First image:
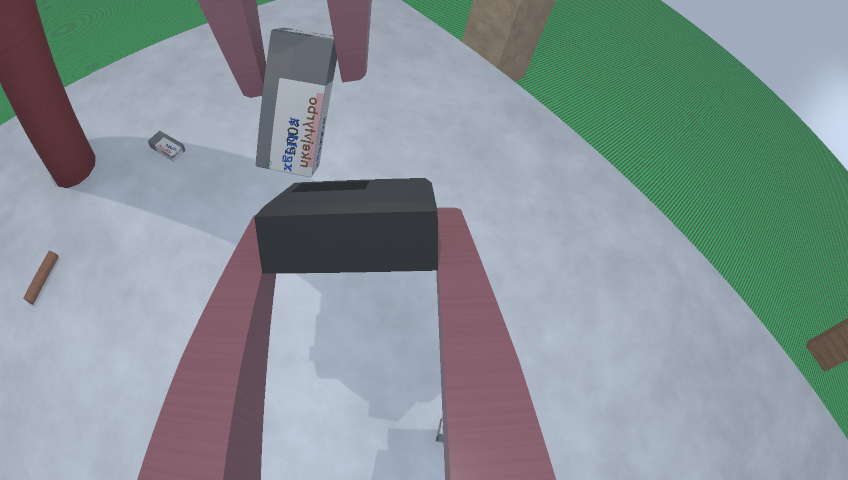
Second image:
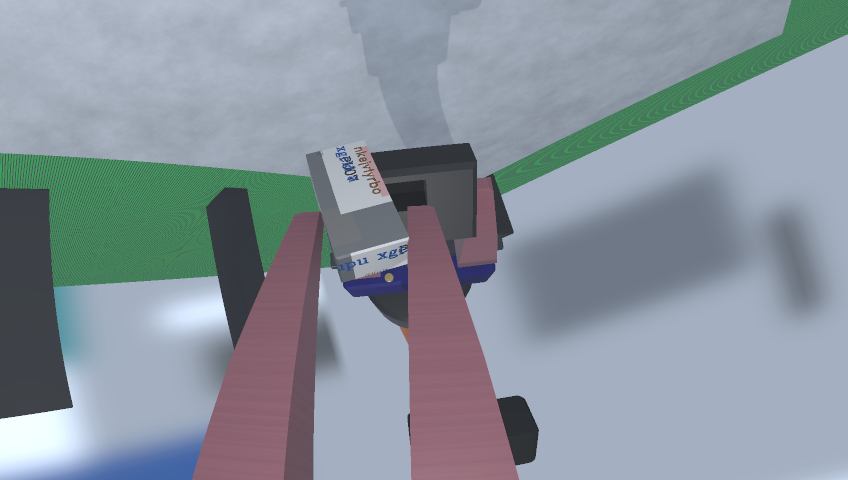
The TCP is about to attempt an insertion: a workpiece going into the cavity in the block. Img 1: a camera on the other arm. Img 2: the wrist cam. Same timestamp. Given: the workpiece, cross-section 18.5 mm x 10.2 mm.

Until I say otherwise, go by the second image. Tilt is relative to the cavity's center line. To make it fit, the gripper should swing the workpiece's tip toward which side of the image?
Right

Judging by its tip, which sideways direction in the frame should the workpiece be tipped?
Right

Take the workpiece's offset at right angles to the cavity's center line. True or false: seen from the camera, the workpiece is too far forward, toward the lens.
True

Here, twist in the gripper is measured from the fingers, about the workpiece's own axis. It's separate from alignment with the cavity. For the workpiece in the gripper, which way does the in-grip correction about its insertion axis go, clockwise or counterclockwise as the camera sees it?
counterclockwise

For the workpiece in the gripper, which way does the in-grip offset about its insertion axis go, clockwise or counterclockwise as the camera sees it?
clockwise

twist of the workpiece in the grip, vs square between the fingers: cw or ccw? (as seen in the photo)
cw

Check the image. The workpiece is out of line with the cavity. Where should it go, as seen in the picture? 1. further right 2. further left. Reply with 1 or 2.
1

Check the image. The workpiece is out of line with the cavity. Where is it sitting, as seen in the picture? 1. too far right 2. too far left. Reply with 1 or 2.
2

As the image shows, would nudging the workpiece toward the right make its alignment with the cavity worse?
No

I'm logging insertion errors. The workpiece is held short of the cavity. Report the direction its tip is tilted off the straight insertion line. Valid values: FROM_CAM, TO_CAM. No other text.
TO_CAM
